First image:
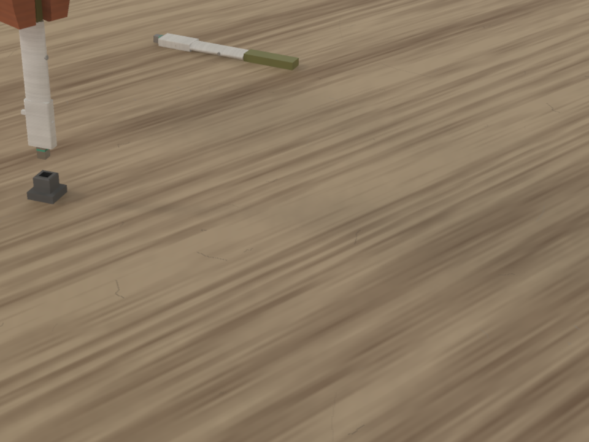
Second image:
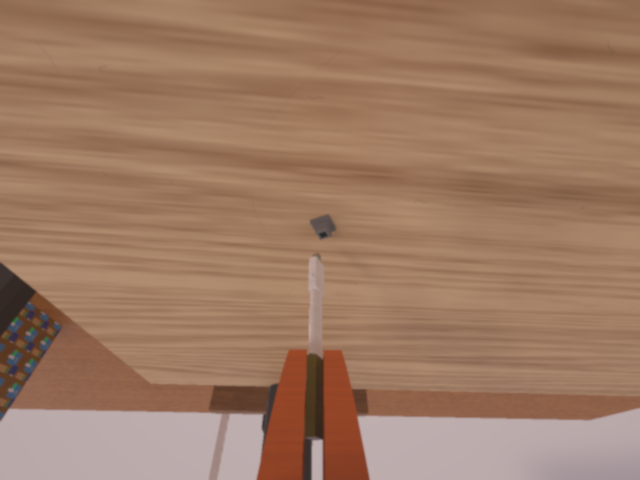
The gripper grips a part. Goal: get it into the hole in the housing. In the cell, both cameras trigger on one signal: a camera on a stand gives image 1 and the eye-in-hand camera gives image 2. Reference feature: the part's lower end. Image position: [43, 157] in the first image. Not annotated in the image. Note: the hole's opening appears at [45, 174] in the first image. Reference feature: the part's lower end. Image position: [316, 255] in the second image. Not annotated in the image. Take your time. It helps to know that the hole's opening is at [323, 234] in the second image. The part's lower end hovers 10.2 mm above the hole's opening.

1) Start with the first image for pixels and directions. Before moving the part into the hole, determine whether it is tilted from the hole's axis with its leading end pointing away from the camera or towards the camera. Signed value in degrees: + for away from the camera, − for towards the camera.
0
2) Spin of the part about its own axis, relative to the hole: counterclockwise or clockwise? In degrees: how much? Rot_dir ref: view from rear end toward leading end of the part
Hard to tell from this view: probably between 29 degrees clockwise and 16 degrees counterclockwise. I'd look again from closer, or from another side.
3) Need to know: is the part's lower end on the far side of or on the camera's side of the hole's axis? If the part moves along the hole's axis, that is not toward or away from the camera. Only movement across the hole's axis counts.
camera's side
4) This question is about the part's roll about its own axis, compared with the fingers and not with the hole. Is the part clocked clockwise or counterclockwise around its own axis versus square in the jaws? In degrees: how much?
Can't tell exactly from this view: somewhere between 7 degrees counterclockwise and 52 degrees counterclockwise. A closer look or another angle would help.
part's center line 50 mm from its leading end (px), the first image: [31, 29]
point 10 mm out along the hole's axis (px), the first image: [43, 150]
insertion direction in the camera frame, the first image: [-0.03, 0.87, 0.48]
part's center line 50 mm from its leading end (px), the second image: [315, 349]
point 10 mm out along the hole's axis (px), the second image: [323, 248]
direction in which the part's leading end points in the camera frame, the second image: [0.00, -0.74, 0.68]
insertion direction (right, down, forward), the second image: [0.00, -0.74, 0.67]
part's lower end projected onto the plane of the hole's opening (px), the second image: [317, 241]
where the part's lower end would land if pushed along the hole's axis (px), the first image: [46, 181]
